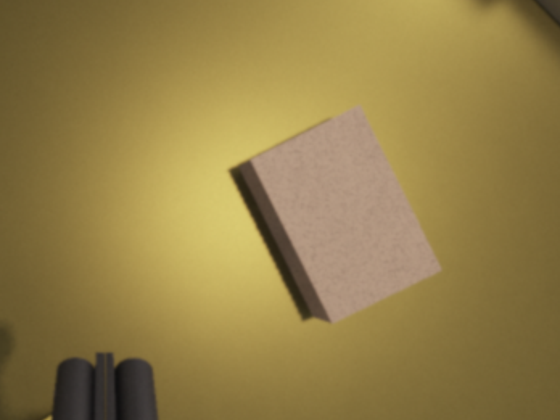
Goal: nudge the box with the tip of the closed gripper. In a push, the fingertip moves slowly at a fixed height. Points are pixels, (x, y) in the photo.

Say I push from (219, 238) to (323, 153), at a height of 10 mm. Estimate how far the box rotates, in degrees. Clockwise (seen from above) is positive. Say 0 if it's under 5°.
43
